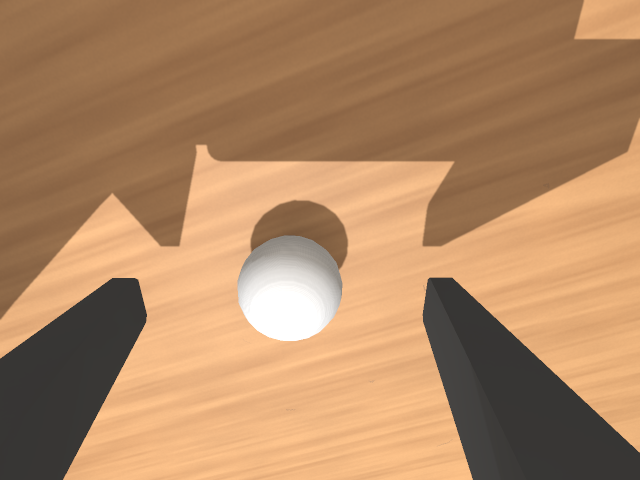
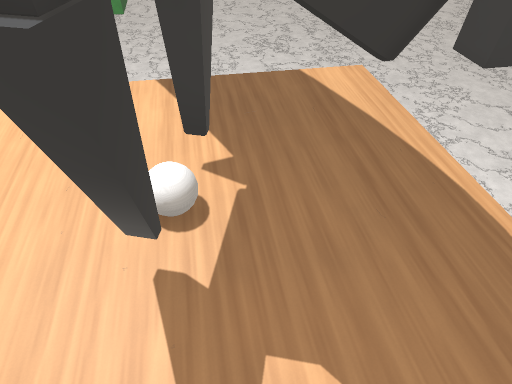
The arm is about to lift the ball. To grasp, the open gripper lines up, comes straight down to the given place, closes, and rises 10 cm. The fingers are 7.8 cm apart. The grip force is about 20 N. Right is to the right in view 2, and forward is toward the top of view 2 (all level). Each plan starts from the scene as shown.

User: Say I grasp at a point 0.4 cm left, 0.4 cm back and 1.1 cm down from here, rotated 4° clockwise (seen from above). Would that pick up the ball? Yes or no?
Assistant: Yes

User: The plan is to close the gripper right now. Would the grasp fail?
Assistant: Yes.

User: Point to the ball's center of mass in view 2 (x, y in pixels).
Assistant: [170, 189]

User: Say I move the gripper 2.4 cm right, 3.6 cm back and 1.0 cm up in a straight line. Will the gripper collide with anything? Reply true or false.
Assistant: false

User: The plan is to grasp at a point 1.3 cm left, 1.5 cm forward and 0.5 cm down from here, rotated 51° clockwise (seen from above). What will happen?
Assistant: It slips out as the fingers close.

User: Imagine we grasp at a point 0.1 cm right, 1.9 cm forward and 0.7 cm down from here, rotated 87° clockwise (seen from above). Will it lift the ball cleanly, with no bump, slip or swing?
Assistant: No.

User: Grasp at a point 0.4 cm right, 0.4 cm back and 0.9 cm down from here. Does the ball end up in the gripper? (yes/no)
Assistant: yes

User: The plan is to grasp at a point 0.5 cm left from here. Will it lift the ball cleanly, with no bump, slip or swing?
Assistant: No.
